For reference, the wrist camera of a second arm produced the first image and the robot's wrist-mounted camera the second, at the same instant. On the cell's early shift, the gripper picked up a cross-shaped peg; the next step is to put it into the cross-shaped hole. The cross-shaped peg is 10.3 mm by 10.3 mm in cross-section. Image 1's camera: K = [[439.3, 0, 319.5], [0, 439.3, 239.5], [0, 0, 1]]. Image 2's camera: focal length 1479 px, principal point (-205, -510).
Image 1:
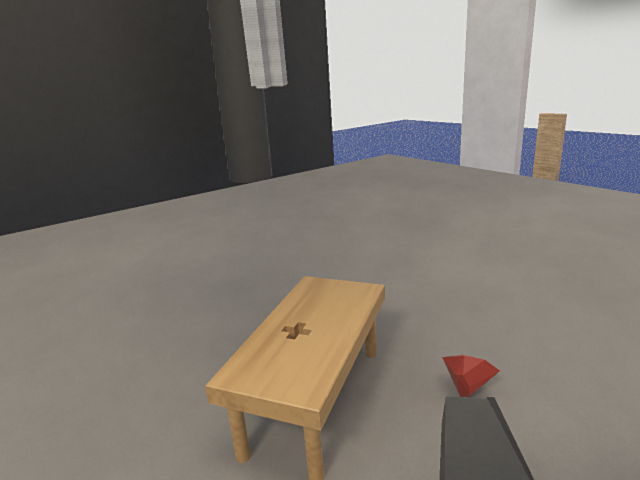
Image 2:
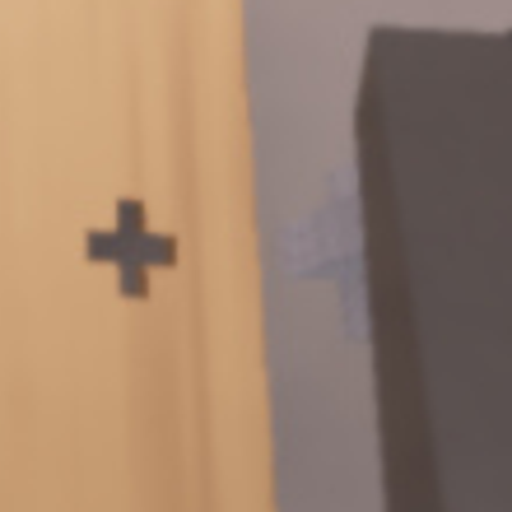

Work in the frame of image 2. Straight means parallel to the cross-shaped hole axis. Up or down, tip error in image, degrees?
Down 6°
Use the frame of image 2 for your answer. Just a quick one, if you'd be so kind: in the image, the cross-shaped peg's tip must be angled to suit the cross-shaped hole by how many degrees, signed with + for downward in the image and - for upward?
-6°
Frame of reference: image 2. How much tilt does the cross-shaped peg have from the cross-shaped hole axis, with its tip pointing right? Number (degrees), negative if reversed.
2
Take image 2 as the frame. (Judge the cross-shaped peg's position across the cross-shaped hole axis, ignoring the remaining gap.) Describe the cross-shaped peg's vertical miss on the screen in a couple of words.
Too far up
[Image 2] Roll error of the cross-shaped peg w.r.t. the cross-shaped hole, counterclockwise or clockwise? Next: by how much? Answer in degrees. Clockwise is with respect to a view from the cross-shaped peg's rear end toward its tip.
0°
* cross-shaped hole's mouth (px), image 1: (296, 330)
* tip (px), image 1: (269, 85)
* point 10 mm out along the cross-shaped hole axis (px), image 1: (294, 306)
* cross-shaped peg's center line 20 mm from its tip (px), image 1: (260, 8)
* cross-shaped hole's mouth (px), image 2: (131, 248)
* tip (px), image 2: (355, 257)
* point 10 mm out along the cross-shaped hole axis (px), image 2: (148, 250)
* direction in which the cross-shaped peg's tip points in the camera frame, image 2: [0.06, 0.53, 0.85]
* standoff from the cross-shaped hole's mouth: 84.7 mm
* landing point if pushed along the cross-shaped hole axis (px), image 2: (131, 235)
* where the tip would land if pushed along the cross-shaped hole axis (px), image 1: (294, 332)
